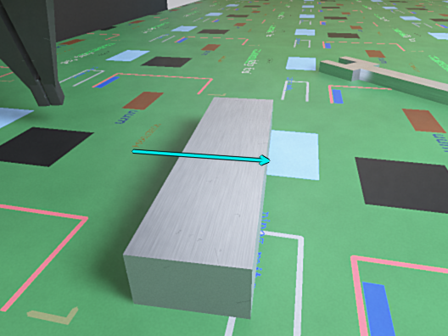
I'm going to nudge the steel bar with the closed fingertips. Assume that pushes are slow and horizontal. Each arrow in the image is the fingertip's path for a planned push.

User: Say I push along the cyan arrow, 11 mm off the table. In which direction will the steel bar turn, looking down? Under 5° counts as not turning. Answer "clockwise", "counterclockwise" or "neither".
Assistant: clockwise
